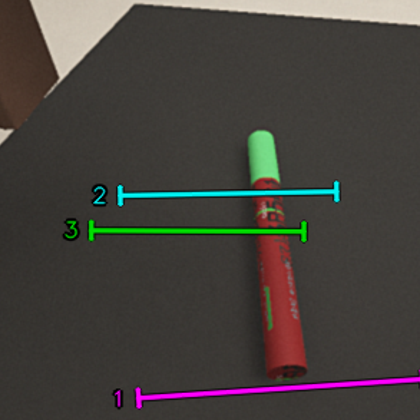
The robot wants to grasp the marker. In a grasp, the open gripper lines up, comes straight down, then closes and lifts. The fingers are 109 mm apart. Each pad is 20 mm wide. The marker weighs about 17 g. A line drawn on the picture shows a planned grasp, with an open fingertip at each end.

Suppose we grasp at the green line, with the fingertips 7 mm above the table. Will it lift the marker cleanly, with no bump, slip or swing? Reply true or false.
true
